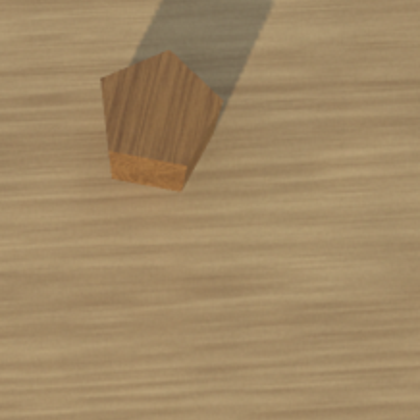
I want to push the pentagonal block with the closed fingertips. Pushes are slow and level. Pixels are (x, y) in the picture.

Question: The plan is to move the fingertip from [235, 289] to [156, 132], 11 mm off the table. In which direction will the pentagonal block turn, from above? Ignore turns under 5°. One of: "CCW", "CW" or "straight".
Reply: straight
